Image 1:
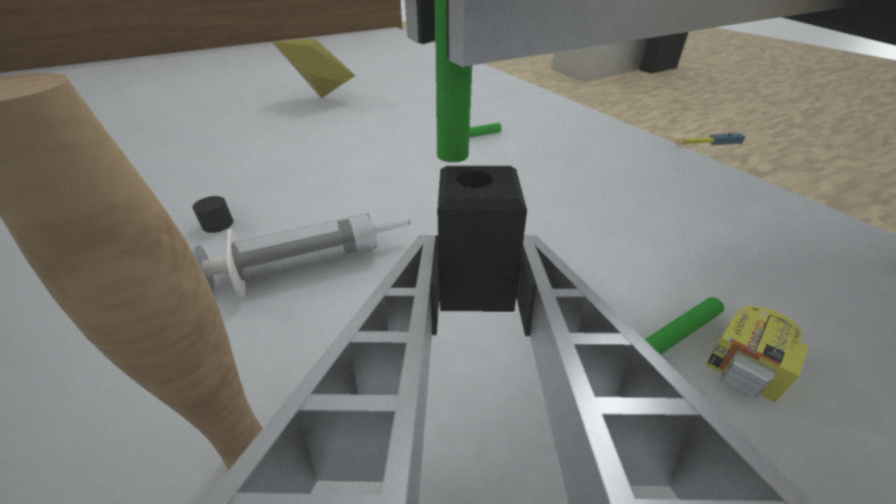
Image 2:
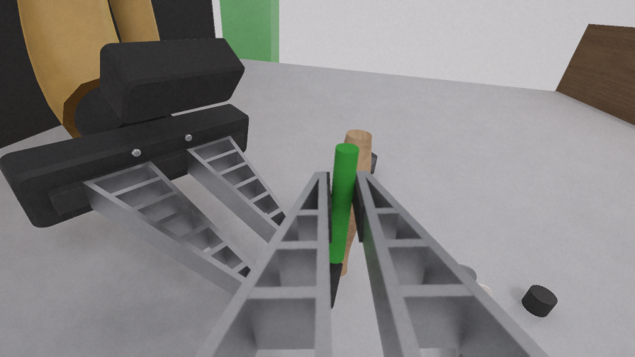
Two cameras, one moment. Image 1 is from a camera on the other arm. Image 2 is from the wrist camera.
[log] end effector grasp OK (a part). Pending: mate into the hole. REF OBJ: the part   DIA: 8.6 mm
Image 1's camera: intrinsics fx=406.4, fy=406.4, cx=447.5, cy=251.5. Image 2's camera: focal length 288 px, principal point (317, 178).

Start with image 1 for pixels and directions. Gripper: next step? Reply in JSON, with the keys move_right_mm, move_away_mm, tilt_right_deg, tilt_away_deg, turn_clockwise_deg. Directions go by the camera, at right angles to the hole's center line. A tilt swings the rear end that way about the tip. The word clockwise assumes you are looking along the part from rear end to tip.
{"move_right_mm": 5.8, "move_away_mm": -6.9, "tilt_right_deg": -1, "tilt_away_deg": 3, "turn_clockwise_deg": 0}
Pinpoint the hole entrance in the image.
(474, 178)
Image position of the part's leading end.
(452, 155)
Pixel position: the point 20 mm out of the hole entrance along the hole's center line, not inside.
(477, 99)
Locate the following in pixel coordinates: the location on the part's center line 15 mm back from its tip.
(453, 98)
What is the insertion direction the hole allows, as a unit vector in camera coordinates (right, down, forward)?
[0.01, 0.80, 0.60]
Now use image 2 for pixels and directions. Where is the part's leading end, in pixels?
(334, 256)
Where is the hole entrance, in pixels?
(314, 260)
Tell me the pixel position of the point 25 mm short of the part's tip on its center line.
(339, 212)
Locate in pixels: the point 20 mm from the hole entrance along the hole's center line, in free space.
(318, 227)
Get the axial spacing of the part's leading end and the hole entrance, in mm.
3.5
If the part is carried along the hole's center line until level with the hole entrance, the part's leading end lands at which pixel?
(333, 261)
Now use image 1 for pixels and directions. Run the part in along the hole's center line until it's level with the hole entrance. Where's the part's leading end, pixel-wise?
(452, 167)
